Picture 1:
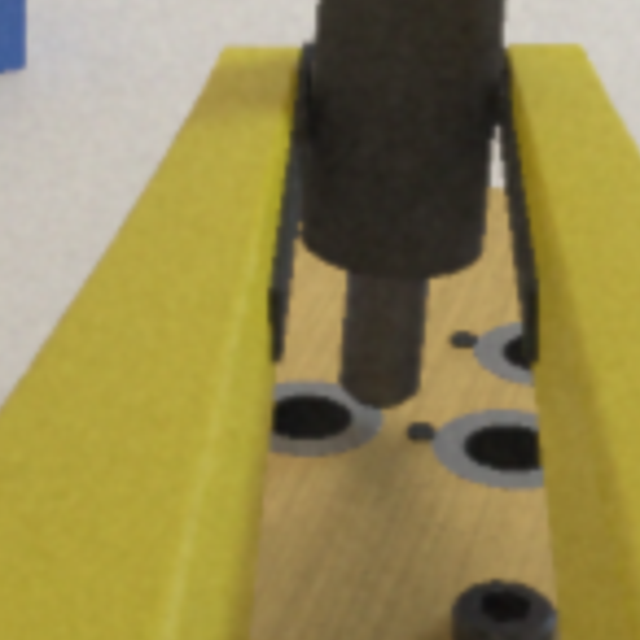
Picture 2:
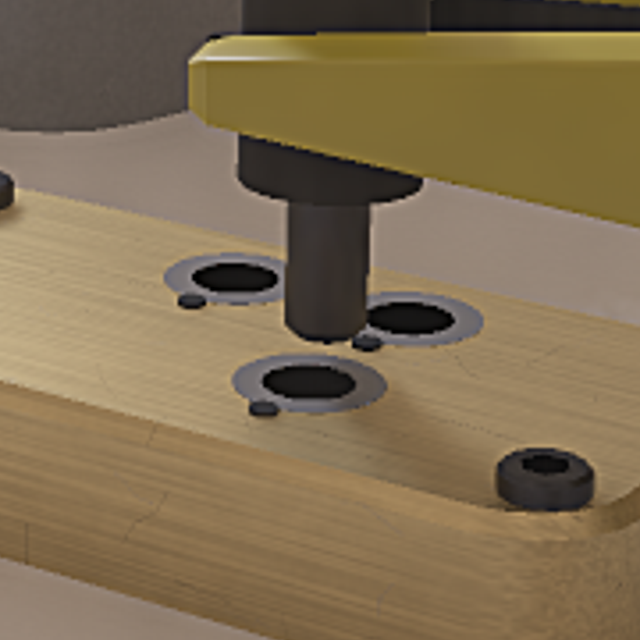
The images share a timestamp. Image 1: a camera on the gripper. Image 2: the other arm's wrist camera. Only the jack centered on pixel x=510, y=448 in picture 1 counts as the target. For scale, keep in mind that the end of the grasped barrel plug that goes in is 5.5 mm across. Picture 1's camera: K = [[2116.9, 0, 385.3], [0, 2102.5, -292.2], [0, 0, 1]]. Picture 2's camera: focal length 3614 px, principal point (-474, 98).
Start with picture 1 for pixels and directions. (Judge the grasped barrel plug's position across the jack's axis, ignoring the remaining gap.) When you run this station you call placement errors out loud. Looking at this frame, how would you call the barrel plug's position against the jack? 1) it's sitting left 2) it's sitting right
1
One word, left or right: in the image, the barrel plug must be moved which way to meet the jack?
right
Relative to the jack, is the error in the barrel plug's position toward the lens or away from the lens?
Away from the lens
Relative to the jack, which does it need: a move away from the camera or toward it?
toward
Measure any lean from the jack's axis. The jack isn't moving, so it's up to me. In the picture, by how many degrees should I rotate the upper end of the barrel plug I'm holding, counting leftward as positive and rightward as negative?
3°
